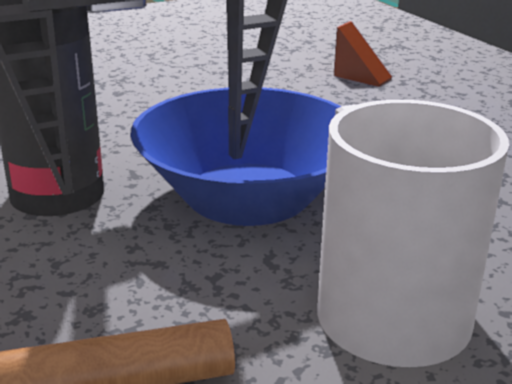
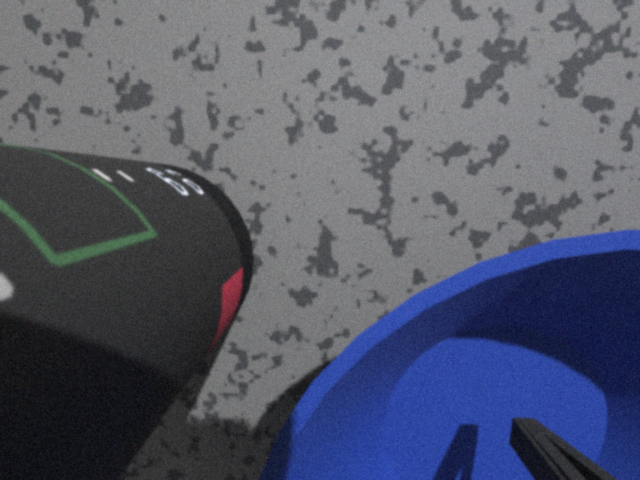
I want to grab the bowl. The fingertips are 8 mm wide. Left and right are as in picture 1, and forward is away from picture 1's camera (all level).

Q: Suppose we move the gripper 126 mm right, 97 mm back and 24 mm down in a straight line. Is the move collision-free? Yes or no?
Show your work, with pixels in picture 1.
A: Path of the gripper's tip: (154, 173) to (373, 299)
Height above the table: 22 mm to -2 mm
After 54 mm, a finger hits the bowl at (308, 193).
Answer: No
